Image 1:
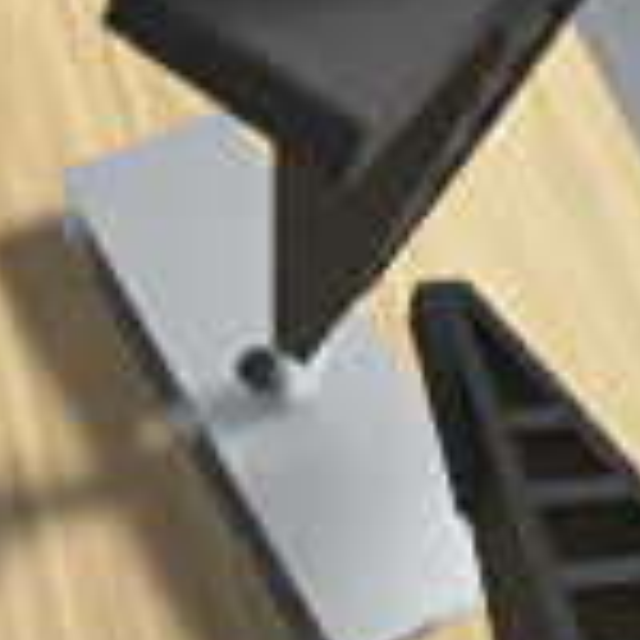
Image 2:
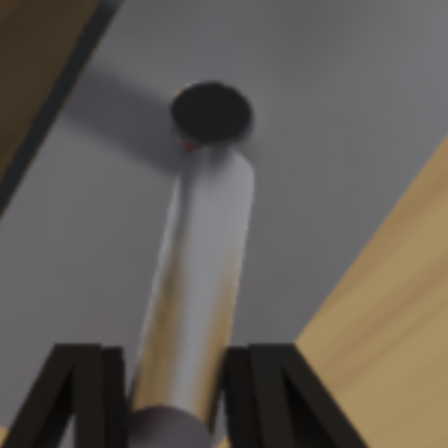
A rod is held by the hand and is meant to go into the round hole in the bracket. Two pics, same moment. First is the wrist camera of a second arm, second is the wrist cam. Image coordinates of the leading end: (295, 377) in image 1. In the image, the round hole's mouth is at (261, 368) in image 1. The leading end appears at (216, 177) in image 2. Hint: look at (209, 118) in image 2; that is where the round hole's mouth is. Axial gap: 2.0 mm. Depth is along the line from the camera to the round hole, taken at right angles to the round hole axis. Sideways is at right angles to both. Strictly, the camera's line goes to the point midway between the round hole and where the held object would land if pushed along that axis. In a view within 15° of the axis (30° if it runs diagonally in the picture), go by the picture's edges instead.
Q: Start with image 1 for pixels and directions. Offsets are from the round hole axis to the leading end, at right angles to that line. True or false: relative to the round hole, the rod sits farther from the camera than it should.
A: False
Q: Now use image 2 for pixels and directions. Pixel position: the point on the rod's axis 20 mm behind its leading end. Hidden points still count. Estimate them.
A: (189, 316)
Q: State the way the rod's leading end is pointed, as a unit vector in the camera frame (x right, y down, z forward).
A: [0.19, -0.53, 0.82]
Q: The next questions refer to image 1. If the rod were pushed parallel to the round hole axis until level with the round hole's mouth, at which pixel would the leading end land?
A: (292, 383)
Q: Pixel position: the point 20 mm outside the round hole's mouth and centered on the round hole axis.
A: (284, 302)
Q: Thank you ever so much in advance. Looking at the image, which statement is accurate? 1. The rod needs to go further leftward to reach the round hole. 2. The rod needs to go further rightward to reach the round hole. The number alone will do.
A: 1
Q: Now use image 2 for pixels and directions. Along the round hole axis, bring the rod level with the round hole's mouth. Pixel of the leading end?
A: (217, 164)
